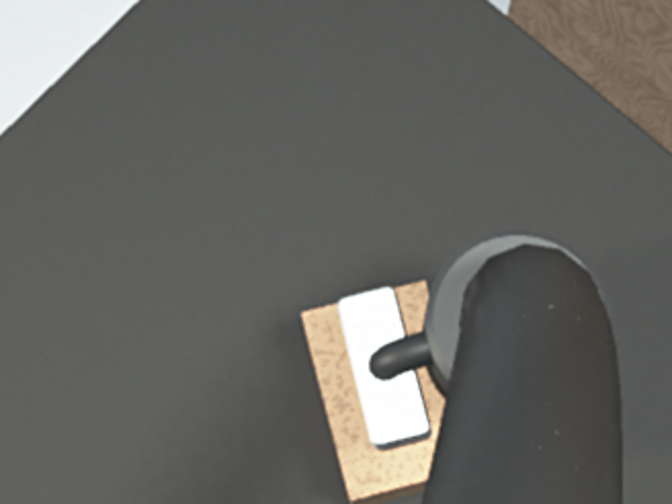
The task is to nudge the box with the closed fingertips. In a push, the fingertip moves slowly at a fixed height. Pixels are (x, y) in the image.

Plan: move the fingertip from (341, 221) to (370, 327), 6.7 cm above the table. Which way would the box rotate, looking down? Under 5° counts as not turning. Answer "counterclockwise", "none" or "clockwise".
none

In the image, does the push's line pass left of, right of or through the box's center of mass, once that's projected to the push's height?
Through it

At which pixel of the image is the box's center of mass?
(387, 400)

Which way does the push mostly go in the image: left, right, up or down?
down
